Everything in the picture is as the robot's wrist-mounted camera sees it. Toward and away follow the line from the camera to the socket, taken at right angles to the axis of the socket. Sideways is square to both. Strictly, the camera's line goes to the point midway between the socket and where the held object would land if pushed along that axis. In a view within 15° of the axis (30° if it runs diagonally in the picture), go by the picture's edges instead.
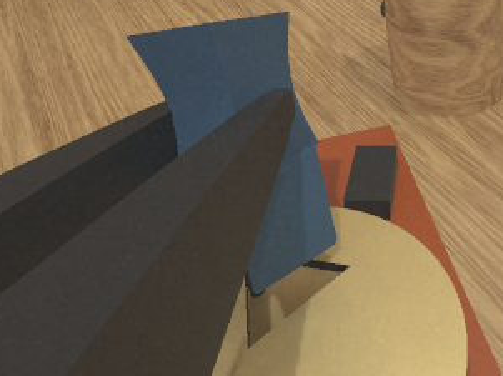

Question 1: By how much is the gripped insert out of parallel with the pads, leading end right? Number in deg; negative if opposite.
+8

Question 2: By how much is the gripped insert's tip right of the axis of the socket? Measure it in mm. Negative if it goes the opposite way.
+1.0

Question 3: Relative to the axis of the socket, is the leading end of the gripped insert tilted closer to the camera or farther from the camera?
closer

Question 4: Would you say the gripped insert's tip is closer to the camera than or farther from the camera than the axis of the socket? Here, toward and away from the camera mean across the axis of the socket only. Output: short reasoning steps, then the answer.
Leading end at (281, 263), socket at (282, 284)
Gap along the axis ≈ 6.0 mm
Pushed straight in, it lands at (284, 277)
Its miss has a component of 6.3 px farther from the camera
Scale that way ≈ 2.84 px/mm
Offset = 6.3 / 2.84 = 2.2 mm
Answer: farther

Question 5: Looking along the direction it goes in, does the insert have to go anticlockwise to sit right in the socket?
No

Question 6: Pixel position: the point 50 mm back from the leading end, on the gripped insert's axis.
(236, 88)

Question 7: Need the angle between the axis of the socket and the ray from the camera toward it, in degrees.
39°

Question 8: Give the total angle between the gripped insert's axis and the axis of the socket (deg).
26°
